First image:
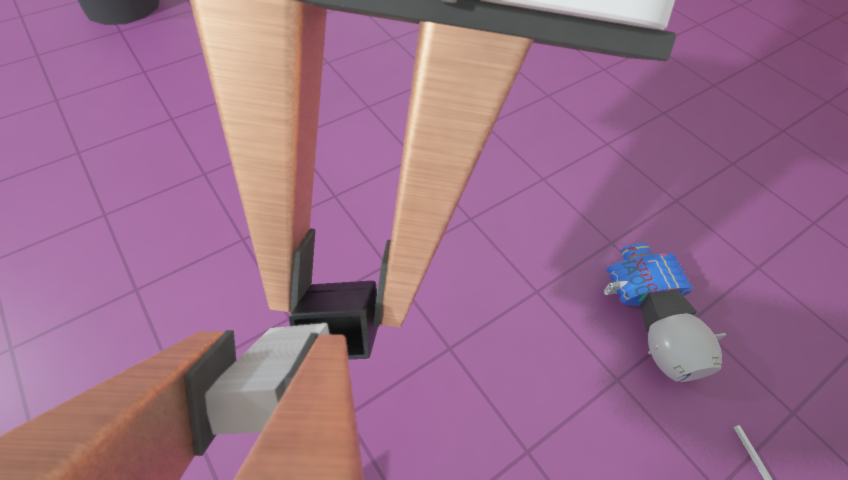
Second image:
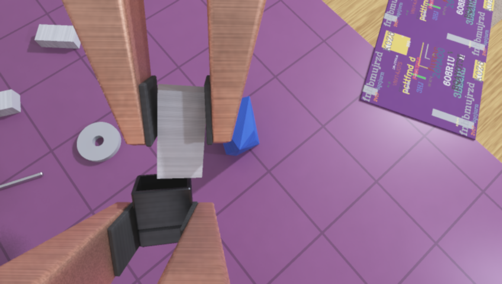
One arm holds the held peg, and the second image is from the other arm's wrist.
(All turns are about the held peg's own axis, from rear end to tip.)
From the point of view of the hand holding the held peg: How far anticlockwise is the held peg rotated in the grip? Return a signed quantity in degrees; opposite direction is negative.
10
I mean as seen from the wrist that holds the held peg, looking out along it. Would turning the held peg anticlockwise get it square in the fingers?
no
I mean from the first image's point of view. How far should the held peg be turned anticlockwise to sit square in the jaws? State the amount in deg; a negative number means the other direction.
-10
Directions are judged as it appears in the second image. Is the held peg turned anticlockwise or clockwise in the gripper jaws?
anticlockwise
